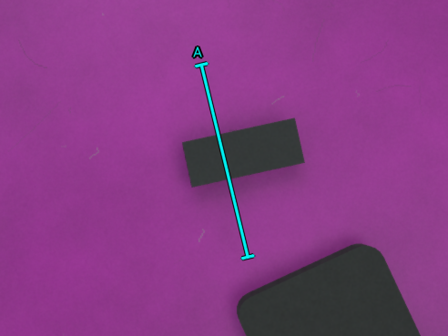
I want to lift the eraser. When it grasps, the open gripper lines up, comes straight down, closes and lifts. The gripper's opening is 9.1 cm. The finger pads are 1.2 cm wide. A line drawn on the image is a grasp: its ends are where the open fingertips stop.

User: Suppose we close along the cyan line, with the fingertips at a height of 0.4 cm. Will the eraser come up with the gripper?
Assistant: Yes
